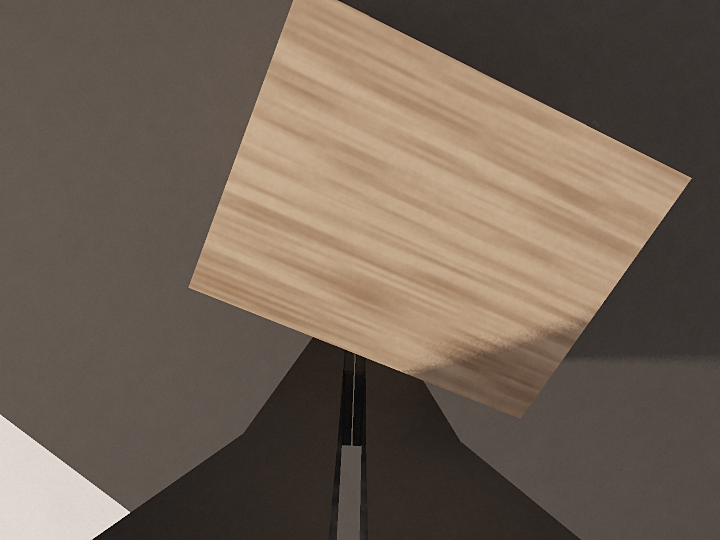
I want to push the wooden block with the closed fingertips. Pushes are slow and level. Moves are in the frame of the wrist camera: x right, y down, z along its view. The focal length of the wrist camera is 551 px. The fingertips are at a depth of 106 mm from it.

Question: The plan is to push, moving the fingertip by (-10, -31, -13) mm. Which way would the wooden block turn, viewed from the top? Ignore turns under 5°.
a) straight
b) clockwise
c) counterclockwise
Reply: b

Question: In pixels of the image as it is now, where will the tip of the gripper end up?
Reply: (296, 193)

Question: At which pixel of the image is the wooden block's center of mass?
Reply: (414, 189)
